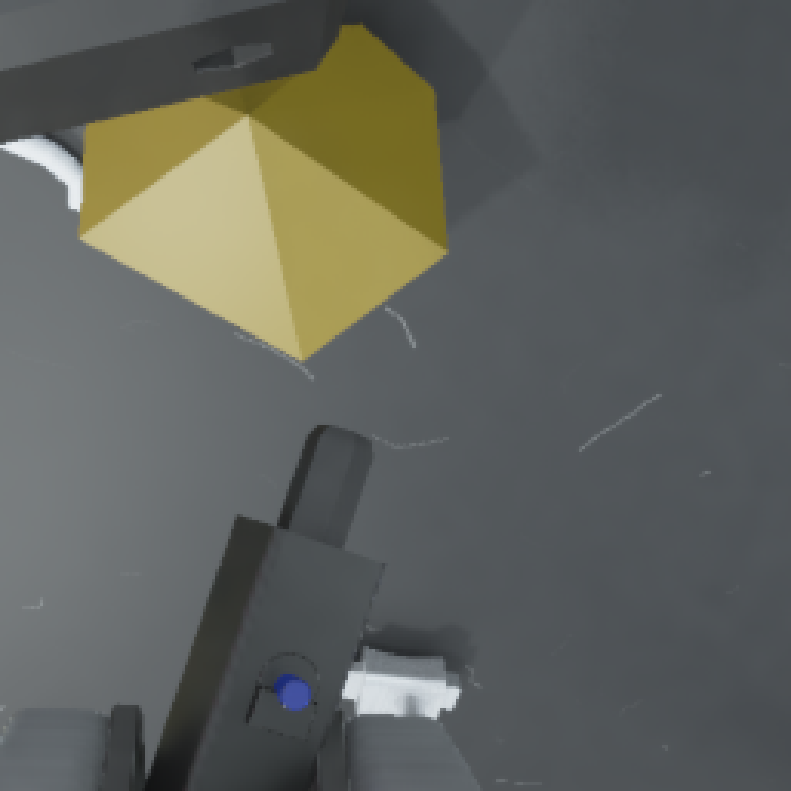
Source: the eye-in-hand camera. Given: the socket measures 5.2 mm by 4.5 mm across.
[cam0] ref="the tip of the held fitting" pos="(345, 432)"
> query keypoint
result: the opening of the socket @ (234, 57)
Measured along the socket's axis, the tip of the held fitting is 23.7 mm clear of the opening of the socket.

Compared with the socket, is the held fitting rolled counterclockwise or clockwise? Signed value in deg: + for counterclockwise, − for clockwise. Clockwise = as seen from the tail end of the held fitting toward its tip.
-20
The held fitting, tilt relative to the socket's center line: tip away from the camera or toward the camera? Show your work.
If it were straight, the held fitting would be seen about 99° from end-on
It's seen about 83° from end-on
Its tail end leans 99 - 83 = 16° toward the camera, so its tip points away from the camera
So: away
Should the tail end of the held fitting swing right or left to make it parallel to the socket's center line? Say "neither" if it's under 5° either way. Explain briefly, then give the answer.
Tip at (345, 432)
20 mm back along its center line: (251, 706)
If it were straight, that would be at (395, 698)
The difference has a component of 138.5 px left
At about 14.09 px/mm, that's 138.5 / 14.09 = 9.8 mm
Its tail end leans asin(9.8 / 20) = 29° that way, so its tip points right
So: right
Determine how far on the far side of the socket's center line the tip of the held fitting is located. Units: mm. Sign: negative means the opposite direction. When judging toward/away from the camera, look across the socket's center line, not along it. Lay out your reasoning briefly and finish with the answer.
Tip at (345, 432), socket at (234, 57)
Gap along the axis ≈ 23.7 mm
Pushed straight in, it lands at (277, 71)
Its miss has a component of 23.3 px away from the camera
Scale that way ≈ 3.49 px/mm
Offset = 23.3 / 3.49 = 6.7 mm
So: +6.7
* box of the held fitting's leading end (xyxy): [320, 424, 369, 440]
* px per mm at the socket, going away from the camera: 3.9
